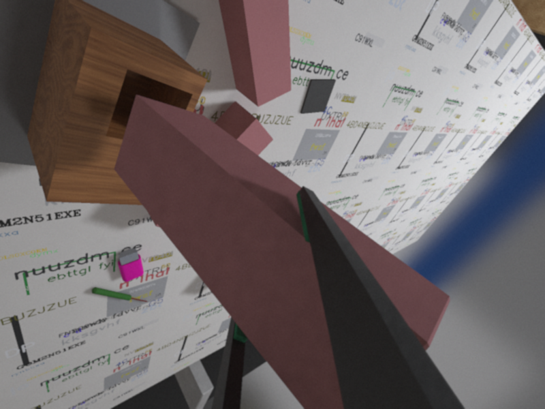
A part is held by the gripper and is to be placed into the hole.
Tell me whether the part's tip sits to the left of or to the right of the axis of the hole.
Left
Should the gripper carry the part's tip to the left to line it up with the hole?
No
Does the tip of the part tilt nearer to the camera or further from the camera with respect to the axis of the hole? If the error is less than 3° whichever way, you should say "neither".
neither
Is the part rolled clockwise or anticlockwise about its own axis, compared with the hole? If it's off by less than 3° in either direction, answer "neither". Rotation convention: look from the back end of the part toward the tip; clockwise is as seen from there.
neither
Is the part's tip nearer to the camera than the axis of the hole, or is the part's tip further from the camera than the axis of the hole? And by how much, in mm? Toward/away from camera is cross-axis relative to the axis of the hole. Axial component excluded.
1.3 mm nearer
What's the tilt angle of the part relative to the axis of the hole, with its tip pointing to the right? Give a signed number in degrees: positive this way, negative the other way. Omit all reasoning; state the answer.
-6.2
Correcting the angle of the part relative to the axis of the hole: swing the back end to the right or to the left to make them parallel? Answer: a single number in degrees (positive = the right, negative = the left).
-6.2
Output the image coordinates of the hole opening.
x=151, y=114
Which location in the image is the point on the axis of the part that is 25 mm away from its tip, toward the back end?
x=184, y=162
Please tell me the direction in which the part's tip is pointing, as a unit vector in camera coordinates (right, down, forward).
[-0.66, -0.55, 0.50]
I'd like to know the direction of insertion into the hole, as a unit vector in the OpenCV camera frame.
[-0.58, -0.62, 0.52]
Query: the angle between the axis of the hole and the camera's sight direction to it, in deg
31.9
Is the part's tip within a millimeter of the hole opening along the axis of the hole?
No
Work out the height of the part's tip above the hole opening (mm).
26.3
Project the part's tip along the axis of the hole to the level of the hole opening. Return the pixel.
x=143, y=116
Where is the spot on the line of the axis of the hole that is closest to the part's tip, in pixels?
x=169, y=136
